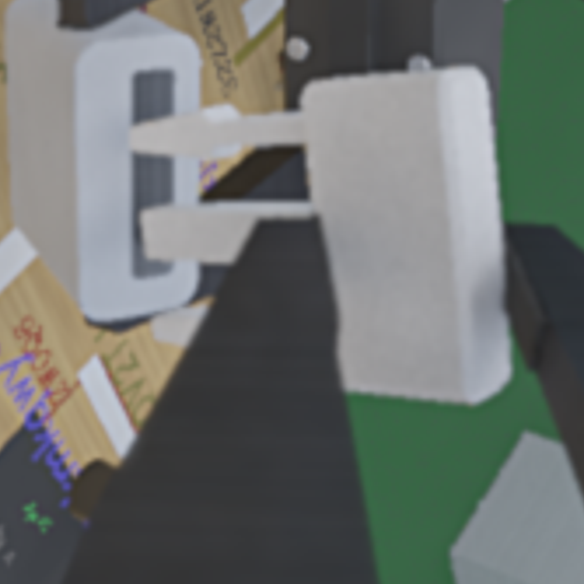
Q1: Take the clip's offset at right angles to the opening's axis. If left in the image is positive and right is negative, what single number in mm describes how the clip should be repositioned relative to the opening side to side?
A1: -6 mm

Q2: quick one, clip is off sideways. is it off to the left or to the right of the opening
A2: to the left

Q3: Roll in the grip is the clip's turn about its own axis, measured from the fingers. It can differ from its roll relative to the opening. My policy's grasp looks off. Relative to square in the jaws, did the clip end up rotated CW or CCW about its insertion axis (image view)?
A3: CCW

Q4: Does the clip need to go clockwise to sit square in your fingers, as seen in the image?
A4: Yes

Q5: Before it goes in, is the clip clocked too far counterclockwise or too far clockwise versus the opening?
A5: clockwise

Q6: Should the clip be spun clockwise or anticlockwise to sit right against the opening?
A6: anticlockwise

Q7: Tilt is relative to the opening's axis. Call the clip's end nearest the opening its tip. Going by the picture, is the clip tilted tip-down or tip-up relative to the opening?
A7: tip-down

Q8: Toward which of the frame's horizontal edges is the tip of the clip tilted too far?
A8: Toward the bottom edge

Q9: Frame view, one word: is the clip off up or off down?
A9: down

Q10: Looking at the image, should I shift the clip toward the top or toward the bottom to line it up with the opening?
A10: Shift it toward the top of the image.

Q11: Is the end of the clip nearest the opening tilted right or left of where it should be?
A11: left

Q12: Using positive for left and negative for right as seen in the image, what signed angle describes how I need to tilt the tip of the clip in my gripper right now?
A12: -23°

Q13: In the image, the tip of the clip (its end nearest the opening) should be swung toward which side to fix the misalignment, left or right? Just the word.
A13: right
